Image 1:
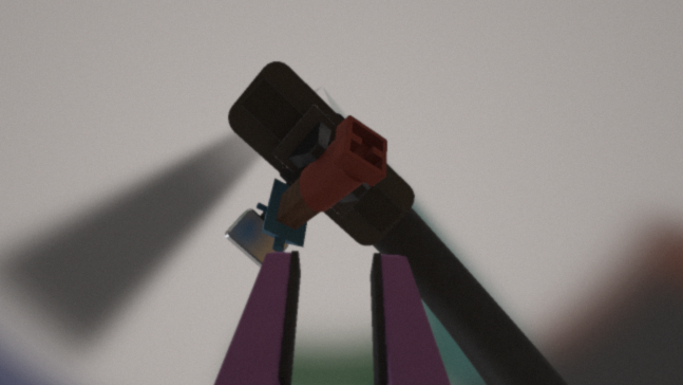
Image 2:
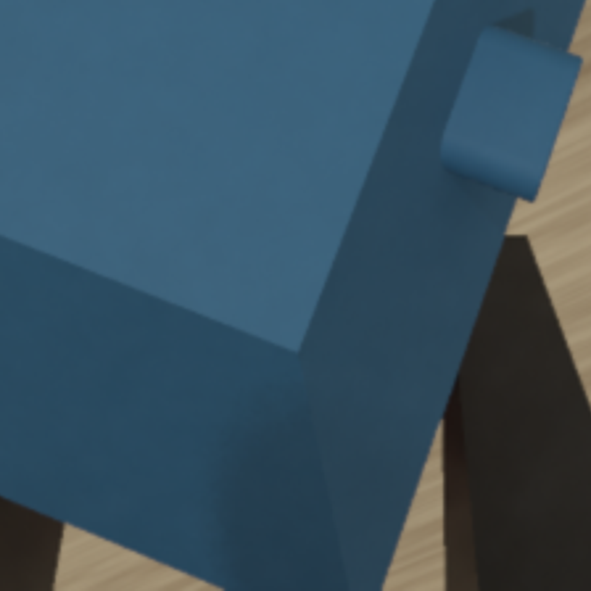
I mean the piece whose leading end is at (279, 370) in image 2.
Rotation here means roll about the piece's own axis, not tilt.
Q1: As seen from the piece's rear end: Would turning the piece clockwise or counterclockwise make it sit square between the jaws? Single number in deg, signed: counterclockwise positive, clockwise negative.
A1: 19.0

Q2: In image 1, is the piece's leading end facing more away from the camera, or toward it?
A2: toward

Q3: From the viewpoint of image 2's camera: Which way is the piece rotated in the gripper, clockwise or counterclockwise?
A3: clockwise
